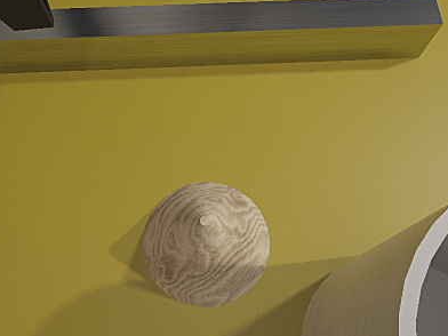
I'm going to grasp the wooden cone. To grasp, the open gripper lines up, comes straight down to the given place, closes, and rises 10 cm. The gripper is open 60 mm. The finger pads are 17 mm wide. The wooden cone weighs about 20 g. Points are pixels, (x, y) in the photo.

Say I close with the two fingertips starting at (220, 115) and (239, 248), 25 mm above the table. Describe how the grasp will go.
It slips out as the fingers close.
